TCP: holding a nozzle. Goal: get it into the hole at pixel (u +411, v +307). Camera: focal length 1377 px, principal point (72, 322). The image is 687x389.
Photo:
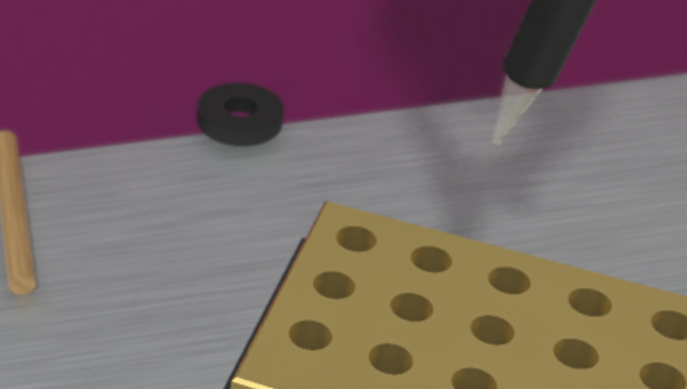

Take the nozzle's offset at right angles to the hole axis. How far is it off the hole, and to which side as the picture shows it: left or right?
8.0 mm to the right
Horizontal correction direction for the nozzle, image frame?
left
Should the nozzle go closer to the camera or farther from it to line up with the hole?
Farther
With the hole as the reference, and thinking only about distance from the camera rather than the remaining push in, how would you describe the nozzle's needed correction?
Further from the camera
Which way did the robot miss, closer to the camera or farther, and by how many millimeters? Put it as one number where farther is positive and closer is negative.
-4.4 mm
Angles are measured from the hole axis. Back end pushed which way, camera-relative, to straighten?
Away from the camera.
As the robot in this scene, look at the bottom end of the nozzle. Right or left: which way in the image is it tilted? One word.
left
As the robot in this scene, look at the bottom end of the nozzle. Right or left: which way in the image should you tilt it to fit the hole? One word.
right
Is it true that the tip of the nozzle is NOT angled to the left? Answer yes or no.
no
